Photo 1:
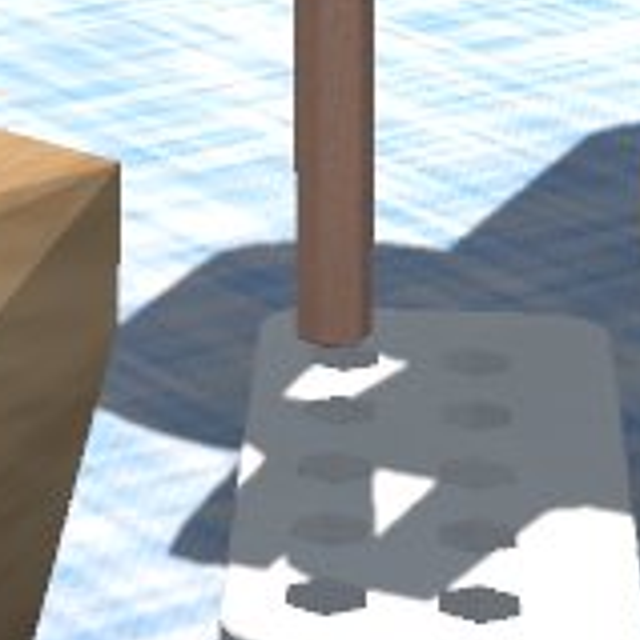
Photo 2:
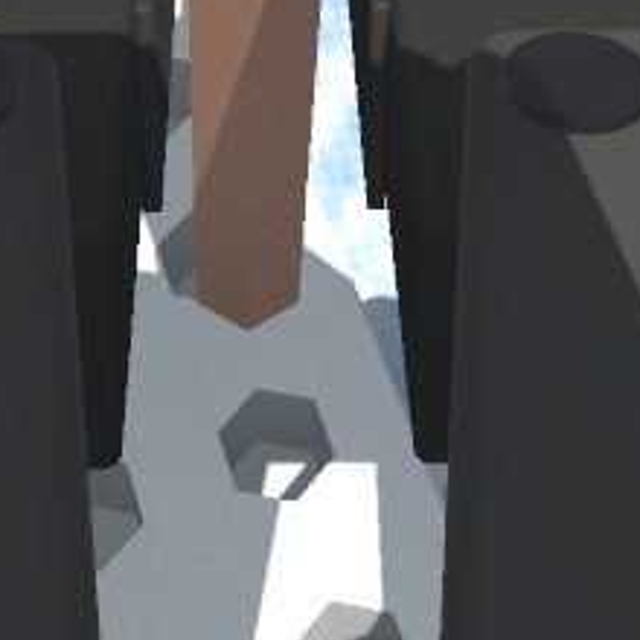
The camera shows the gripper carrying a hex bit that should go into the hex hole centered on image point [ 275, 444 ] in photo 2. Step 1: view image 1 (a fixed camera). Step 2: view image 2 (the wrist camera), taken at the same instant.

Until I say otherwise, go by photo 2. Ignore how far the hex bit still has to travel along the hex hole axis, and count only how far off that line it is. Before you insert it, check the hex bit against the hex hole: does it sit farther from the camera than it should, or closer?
Farther

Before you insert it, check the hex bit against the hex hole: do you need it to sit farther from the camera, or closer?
Closer

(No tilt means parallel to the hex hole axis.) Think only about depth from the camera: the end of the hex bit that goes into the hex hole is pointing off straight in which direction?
Away from the camera

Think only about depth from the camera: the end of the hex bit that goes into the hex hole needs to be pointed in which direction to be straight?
Toward the camera

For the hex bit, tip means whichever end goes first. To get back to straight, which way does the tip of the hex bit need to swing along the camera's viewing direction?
Toward the camera

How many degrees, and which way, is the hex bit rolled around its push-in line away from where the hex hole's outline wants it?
18.3° clockwise.

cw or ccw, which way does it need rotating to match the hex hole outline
ccw

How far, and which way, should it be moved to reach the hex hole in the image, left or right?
2.0 mm right

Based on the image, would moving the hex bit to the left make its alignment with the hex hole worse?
Yes

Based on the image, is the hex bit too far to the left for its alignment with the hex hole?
Yes
